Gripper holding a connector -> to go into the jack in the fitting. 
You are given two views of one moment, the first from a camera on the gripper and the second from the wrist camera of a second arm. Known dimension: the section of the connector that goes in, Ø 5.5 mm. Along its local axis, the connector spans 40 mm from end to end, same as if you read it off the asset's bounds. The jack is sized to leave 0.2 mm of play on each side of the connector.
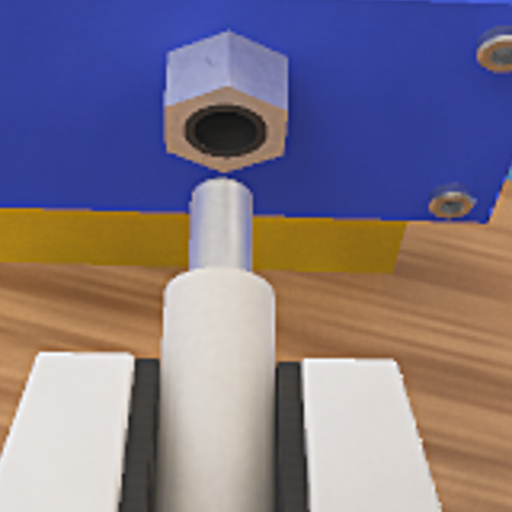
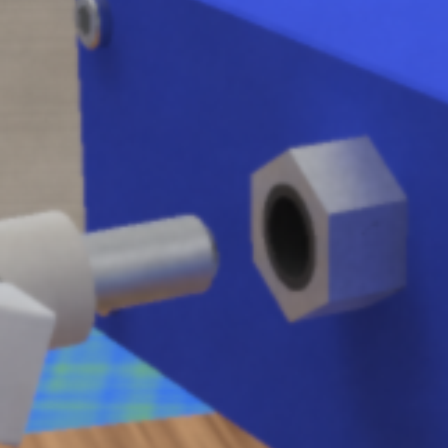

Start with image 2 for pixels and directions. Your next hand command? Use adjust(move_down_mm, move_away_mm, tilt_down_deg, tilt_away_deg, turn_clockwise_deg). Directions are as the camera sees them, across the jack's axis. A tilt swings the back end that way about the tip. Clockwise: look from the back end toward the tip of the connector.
adjust(0.1, -0.2, 0, 0, 0)
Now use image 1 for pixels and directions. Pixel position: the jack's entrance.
(225, 131)
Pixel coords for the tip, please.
(222, 190)
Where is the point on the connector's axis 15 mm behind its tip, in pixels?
(218, 337)
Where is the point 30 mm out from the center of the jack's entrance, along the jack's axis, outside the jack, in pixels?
(218, 429)
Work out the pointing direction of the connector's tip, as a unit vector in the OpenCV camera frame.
[0.01, -0.85, 0.52]
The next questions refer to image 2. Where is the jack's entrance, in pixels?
(289, 237)
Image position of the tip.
(205, 251)
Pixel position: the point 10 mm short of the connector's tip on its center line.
(79, 275)
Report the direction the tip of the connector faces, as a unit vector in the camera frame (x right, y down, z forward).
[0.89, -0.23, 0.40]
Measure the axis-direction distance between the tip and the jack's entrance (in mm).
7
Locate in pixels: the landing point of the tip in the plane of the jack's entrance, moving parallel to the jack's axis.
(288, 236)
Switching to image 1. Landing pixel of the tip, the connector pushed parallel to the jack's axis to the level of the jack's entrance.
(223, 131)
